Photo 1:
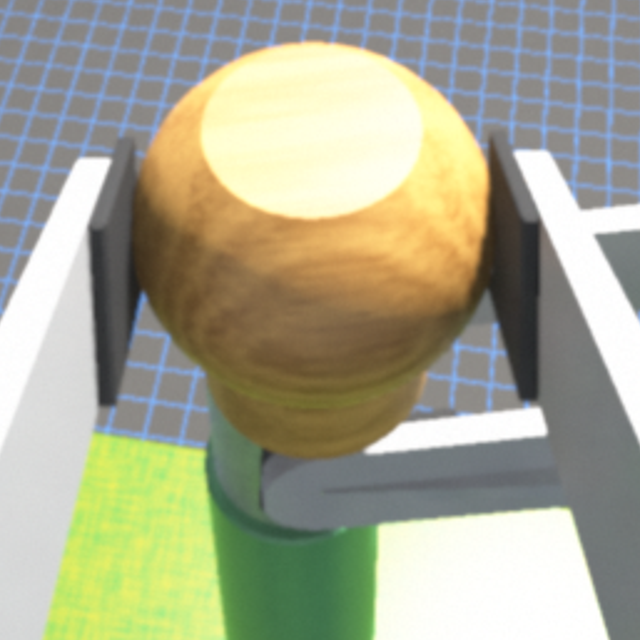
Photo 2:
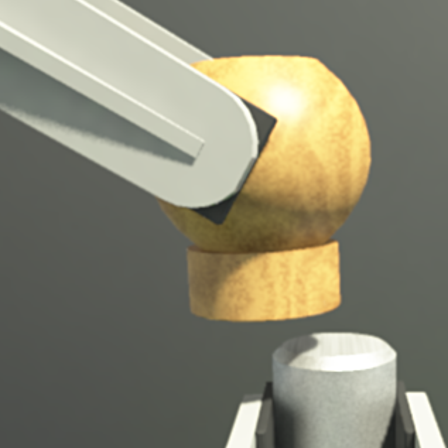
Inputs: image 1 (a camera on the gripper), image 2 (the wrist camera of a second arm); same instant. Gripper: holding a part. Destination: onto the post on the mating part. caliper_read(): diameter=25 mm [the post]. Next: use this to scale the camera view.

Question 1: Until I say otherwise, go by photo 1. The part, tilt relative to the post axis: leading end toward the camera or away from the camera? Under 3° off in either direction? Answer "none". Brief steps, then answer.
Leading end at (315, 356)
30 mm back along its center line: (313, 220)
If it were straight, that would be at (312, 215)
The difference has a component of 4.5 px toward the camera
At about 6.81 px/mm, that's 4.5 / 6.81 = 0.7 mm
Its rear end leans asin(0.7 / 30) = 1° that way, so its leading end points away from the camera
=> none
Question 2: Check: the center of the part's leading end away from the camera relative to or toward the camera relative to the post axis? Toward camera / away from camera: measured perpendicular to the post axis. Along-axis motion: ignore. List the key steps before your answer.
Photo 1: leading end at (315, 356), post at (285, 309)
Photo 2: leading end at (265, 306), post at (334, 344)
Let g be the gap along the axis, d the offset away from photo 1's camera, and s the offset to the right in photo 1
s ≈ 3.8 mm
In photo 1 it looks -6.2 mm out along the axis: 0.56 g + 0.83 d - 0.01 s = -6.2
In photo 2 it looks 7.7 mm out along the axis: 0.97 g - 0.03 d - 0.23 s = 7.7
Solving: g = 8.4 mm, d = -13.1 mm
=> Toward
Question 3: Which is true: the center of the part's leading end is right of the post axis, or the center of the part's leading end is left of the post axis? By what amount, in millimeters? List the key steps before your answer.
Leading end at (315, 356), post at (285, 309)
Gap along the axis ≈ 8.4 mm
Pushed straight on, it lands at (316, 391)
Its miss has a component of 27.6 px right
Scale that way ≈ 7.21 px/mm
Offset = 27.6 / 7.21 = 3.8 mm
=> Right, 3.8 mm
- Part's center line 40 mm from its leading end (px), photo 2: (255, 101)
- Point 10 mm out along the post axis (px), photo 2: (333, 295)
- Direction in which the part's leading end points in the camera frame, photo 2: [0.04, 0.99, 0.16]
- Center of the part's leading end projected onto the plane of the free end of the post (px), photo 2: (266, 347)
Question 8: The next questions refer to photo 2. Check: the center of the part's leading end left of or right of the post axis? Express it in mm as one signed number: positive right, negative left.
-13.6
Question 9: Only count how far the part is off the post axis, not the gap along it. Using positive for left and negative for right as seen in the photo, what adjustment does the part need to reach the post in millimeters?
-13.6 mm
